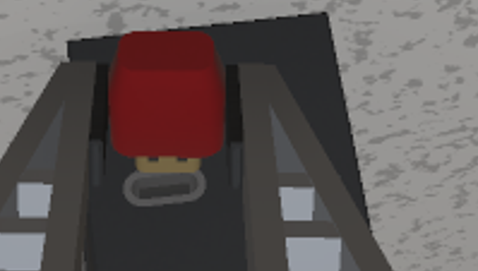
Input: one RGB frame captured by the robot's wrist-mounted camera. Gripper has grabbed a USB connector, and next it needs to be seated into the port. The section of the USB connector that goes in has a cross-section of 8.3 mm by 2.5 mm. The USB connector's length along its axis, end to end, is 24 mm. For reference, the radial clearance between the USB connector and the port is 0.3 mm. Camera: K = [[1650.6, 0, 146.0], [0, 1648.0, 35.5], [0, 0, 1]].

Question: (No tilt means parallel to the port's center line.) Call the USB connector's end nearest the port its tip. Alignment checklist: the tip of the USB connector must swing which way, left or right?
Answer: left
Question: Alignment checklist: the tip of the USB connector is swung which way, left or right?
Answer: right
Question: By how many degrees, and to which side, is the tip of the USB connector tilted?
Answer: 2° to the right
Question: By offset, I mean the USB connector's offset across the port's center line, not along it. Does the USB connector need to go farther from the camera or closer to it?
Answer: Closer to the camera, by 1 mm.
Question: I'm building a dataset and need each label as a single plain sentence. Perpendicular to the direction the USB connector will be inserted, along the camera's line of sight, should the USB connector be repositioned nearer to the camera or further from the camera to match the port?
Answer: It should be repositioned nearer to the camera.
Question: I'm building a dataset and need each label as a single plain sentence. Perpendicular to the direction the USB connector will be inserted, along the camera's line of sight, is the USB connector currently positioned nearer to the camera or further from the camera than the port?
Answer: It is positioned further from the camera.
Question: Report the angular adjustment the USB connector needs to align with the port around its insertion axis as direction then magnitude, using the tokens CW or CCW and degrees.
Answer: CCW 8
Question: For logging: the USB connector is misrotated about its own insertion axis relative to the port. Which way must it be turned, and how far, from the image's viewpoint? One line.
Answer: counterclockwise 8 degrees
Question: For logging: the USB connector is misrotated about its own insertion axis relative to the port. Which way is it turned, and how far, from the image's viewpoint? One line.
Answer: clockwise 8 degrees
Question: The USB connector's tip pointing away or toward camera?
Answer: toward
